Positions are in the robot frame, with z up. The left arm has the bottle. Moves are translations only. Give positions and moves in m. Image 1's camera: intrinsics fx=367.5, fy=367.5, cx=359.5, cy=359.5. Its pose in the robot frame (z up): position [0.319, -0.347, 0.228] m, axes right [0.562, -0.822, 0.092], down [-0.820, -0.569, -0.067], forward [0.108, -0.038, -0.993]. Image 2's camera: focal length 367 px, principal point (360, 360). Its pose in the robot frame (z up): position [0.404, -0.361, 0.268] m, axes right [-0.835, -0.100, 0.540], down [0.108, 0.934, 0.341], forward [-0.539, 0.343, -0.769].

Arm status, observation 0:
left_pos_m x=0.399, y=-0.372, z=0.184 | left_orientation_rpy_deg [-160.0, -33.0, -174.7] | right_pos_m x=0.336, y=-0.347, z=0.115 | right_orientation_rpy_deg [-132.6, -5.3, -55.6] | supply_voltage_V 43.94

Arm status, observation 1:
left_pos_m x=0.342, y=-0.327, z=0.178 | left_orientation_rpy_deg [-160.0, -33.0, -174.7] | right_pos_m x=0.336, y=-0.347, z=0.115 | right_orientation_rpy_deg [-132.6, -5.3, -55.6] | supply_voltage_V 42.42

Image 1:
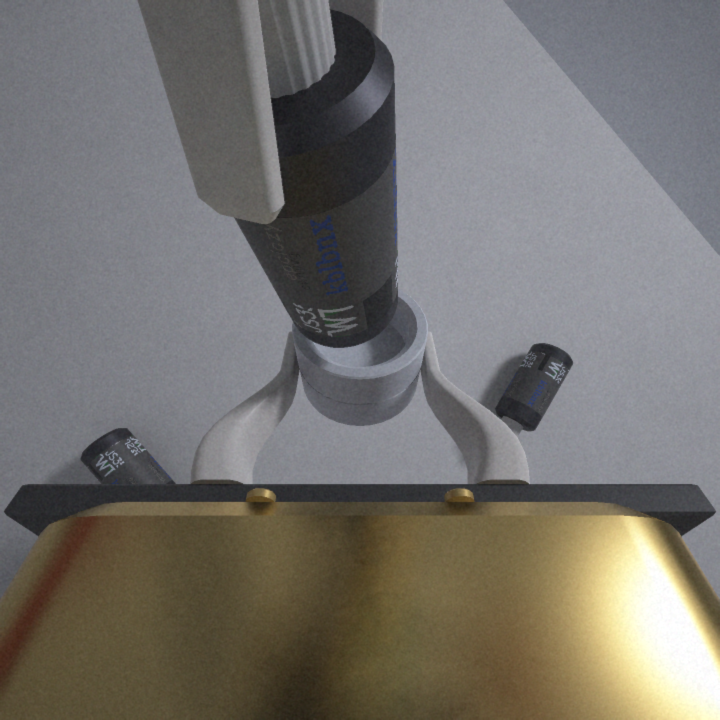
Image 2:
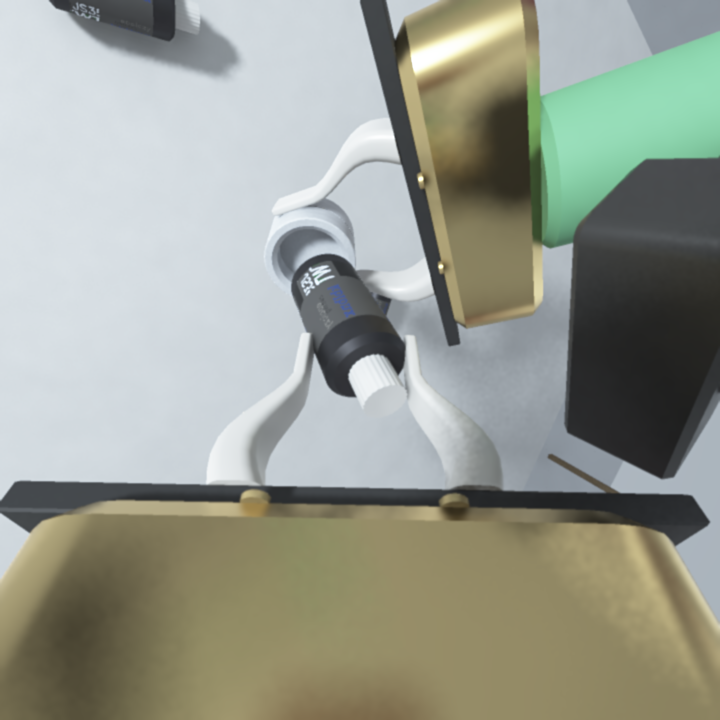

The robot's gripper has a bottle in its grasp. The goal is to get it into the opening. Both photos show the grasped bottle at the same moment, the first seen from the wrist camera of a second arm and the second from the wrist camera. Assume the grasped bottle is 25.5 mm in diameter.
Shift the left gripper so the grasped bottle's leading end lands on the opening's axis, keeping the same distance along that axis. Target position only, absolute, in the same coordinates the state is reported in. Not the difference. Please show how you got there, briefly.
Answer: Now at x=0.342, y=-0.327, z=0.178
Move by x=0.005, y=-0.001, z=-0.002
x: 0.342 + 0.005 = 0.347
y: -0.327 - 0.001 = -0.328
z: 0.178 - 0.002 = 0.176
So: x=0.347, y=-0.328, z=0.176
